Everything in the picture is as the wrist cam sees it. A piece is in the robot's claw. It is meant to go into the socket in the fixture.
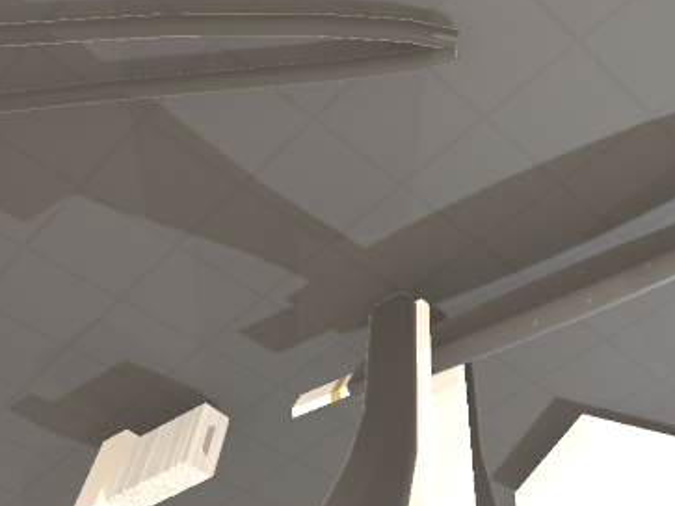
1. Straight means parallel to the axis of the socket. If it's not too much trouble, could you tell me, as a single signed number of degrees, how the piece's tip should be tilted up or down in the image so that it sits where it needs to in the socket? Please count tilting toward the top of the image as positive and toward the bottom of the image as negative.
-3°
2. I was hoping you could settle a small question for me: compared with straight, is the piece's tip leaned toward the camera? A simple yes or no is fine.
Yes
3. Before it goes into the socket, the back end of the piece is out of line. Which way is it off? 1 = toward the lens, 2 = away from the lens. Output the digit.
2
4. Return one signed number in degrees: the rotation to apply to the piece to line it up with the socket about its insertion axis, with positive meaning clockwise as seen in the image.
-26
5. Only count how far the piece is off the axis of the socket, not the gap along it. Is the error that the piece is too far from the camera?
Yes
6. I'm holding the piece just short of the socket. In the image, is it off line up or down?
down
